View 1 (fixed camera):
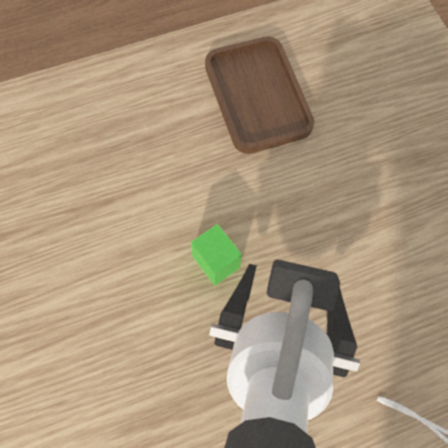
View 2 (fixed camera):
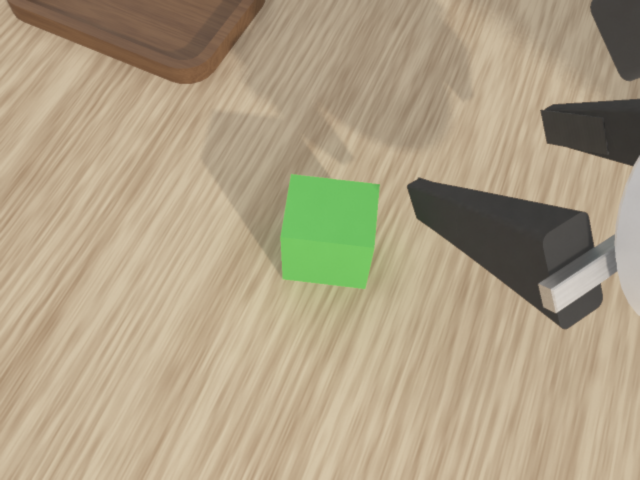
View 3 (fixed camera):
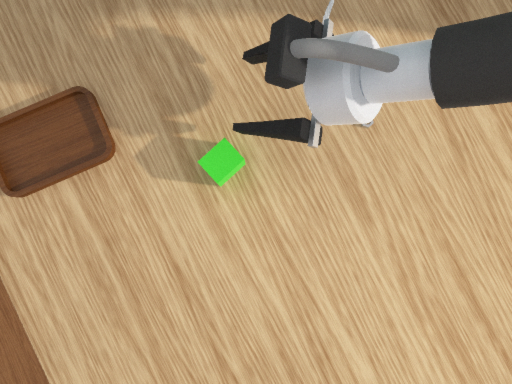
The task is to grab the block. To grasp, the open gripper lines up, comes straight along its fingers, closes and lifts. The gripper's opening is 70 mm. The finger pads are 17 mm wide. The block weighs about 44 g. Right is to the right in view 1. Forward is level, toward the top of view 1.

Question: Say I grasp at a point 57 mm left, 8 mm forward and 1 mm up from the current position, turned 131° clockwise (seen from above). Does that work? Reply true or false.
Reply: true
